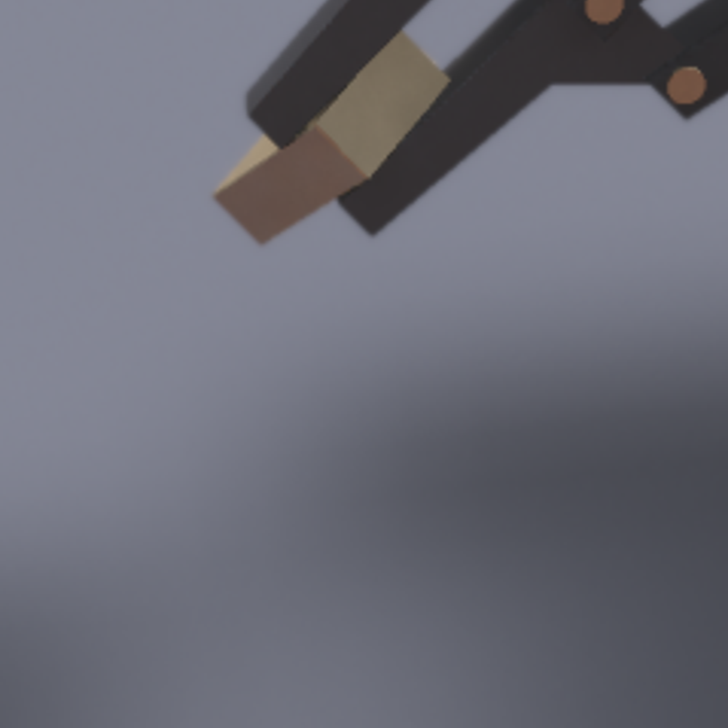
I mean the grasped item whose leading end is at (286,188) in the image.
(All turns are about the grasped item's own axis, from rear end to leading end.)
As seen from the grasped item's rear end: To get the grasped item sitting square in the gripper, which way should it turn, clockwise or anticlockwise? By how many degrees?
clockwise, 1°
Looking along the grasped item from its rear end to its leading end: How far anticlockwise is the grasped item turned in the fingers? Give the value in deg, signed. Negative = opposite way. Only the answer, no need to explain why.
+1
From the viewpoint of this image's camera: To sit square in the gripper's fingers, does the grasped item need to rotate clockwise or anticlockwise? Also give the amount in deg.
anticlockwise, 1°
